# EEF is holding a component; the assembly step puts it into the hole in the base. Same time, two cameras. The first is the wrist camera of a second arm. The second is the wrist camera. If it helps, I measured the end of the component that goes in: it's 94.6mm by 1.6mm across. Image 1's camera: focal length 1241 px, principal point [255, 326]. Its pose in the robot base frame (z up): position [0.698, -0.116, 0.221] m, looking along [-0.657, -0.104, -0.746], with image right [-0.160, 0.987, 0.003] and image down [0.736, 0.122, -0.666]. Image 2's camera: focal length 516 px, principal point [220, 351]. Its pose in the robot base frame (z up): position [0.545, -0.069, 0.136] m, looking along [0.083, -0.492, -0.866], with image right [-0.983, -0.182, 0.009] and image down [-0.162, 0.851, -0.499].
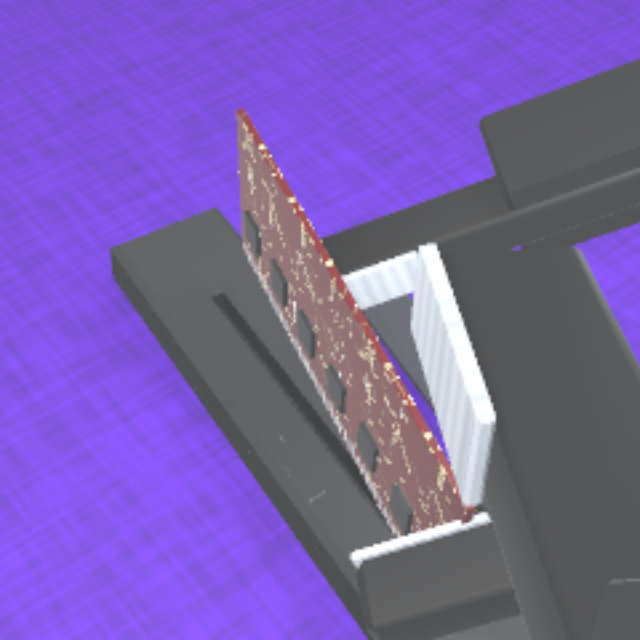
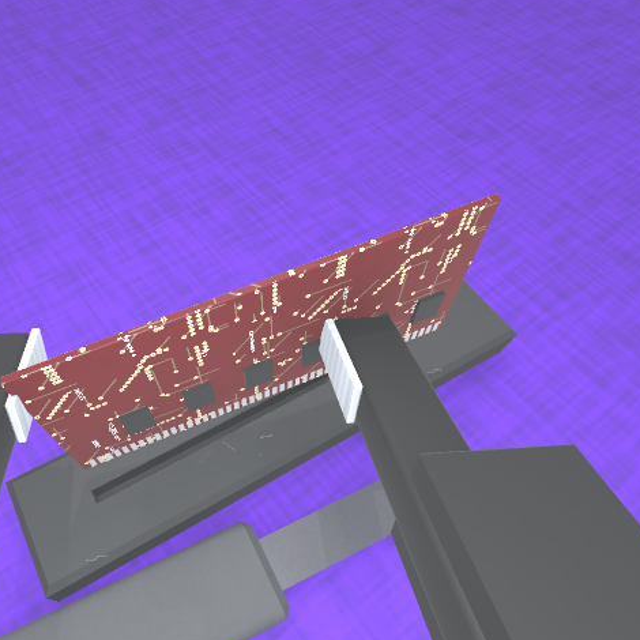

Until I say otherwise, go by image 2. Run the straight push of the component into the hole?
Not yet. Swing the component's top 6° to the right, pivoting on its lower end. Turn it 8° anticlockwise, as seen from its top. Shift the component 0.6 mm further from the camera. Then slide it straight in.
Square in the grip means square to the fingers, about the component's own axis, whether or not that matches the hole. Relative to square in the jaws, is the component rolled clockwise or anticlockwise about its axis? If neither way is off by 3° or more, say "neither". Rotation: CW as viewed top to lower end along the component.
anticlockwise
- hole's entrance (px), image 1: [329, 439]
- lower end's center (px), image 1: [334, 414]
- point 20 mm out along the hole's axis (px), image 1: [334, 378]
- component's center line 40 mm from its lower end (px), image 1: [341, 296]
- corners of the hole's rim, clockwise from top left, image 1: [212, 298], [224, 293], [472, 611], [458, 619]
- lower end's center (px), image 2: [268, 393]
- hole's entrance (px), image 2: [266, 406]
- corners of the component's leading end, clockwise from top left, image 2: [93, 460], [428, 327], [432, 331], [94, 466]
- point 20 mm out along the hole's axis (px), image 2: [274, 370]
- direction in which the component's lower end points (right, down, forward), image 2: [0.10, 0.52, 0.85]
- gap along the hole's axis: 8.8 mm
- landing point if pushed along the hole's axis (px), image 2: [265, 408]
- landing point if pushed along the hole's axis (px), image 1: [332, 440]
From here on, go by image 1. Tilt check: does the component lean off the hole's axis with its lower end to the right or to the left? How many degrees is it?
right, 1°
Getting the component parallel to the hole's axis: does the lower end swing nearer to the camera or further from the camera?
nearer
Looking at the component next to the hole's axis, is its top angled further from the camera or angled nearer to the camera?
nearer
